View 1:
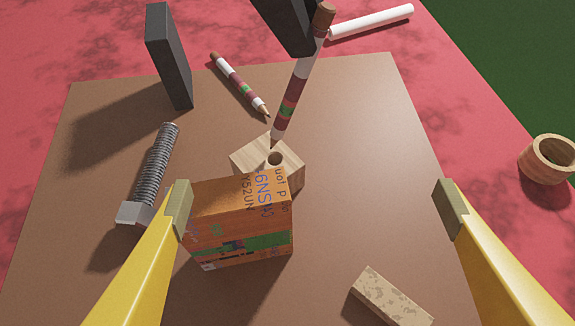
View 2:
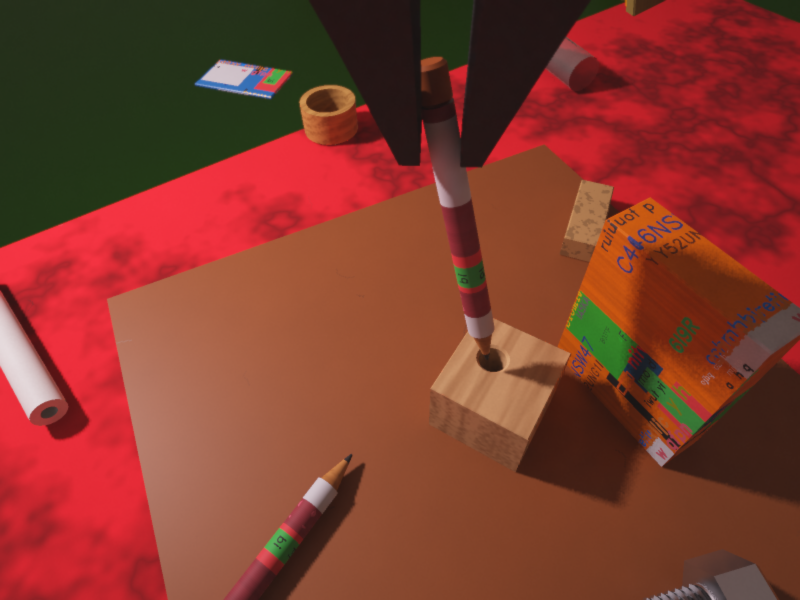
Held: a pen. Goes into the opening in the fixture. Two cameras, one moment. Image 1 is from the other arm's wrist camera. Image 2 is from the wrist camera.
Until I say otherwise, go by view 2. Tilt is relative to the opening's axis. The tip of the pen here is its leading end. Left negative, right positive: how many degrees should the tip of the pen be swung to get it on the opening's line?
-16°
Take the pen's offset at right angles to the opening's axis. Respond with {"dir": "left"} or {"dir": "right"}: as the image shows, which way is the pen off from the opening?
{"dir": "left"}
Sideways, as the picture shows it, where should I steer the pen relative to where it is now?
Further right
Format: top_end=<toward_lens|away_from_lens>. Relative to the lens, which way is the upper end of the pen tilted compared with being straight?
top_end=away_from_lens
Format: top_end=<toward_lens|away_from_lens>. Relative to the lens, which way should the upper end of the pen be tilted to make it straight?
top_end=toward_lens
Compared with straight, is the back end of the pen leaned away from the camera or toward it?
Away from the camera
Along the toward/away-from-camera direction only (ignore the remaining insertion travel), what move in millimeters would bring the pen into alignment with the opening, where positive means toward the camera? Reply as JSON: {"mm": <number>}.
{"mm": -4.6}
